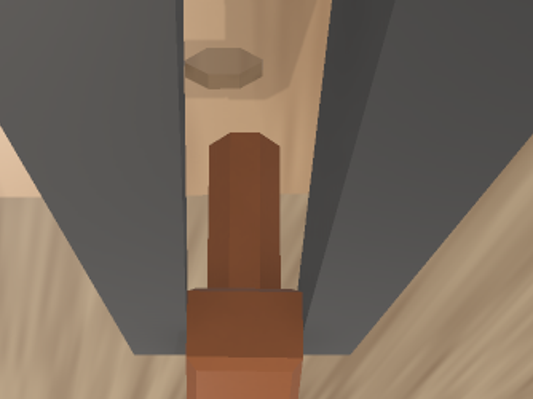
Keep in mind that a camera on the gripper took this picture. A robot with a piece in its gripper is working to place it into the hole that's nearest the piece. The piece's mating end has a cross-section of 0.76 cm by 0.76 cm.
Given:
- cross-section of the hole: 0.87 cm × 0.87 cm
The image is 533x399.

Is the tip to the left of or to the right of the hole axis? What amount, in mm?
Right, 2.2 mm

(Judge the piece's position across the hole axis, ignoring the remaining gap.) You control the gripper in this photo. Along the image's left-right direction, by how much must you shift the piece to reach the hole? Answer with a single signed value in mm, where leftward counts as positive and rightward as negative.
+2.2 mm

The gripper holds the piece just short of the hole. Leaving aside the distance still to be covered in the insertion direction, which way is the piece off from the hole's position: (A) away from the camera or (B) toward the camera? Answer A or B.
B

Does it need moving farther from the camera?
Yes.

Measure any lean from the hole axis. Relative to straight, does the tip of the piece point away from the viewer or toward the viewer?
away

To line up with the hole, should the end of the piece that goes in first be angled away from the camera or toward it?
toward

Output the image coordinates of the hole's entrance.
[223, 68]

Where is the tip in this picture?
[244, 154]

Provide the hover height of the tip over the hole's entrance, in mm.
11.8 mm

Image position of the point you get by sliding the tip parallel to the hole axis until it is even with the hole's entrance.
[243, 56]
